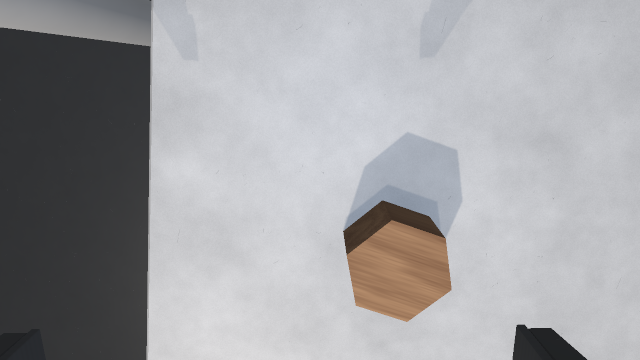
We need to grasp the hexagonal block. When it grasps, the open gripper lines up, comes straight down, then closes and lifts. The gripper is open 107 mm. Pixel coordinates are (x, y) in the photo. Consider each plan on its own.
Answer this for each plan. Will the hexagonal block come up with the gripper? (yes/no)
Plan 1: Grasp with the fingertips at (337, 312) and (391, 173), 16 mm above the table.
yes
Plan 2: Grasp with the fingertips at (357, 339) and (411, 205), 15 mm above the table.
yes
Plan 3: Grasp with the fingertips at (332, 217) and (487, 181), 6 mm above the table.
no
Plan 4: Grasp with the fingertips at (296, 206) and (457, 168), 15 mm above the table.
no
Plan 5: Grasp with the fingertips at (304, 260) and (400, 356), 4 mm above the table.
no
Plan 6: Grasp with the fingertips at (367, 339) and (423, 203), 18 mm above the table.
yes
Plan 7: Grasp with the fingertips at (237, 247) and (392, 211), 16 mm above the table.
no
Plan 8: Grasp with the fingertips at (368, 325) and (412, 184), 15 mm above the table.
yes
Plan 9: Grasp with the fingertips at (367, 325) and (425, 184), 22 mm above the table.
yes
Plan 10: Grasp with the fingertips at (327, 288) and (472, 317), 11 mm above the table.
no
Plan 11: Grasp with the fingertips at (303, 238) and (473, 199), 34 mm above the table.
no
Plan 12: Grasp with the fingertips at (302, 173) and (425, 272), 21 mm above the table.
no
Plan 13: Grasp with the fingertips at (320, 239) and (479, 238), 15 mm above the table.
yes
